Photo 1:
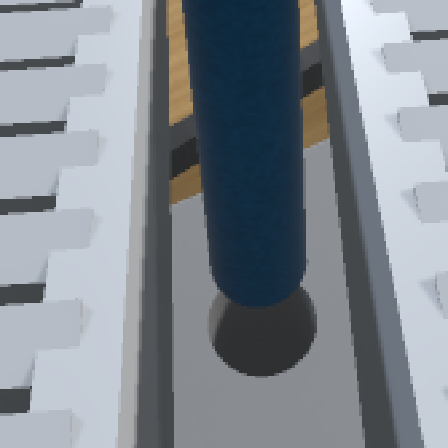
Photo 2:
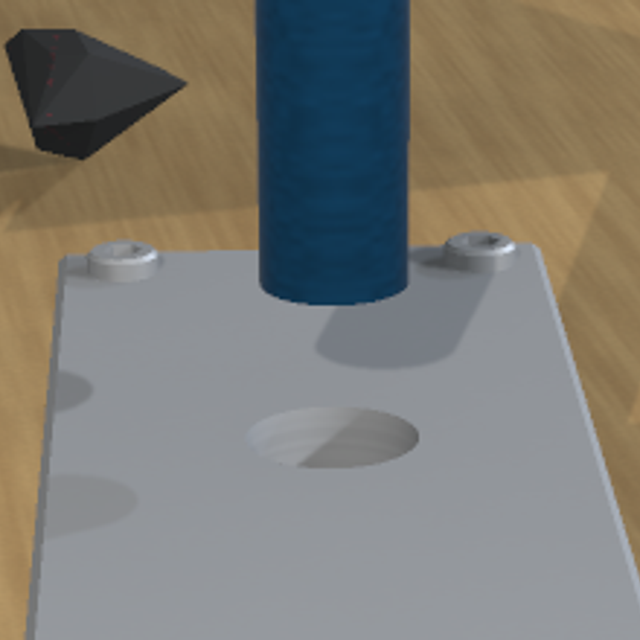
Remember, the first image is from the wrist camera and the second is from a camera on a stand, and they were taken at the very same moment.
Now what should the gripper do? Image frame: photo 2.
It's lined up and straight, so slide it straight in.
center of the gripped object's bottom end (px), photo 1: (258, 261)
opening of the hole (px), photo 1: (262, 321)
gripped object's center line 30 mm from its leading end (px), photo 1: (246, 82)
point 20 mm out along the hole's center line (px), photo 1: (255, 219)
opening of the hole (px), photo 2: (332, 437)
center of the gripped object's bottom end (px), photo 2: (334, 281)
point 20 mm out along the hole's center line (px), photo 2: (330, 171)
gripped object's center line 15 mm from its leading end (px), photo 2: (332, 76)
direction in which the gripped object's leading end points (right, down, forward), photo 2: [0.03, 0.91, 0.42]
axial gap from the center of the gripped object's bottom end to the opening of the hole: 11.9 mm
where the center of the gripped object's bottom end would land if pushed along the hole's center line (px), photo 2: (335, 437)
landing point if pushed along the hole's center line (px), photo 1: (262, 319)
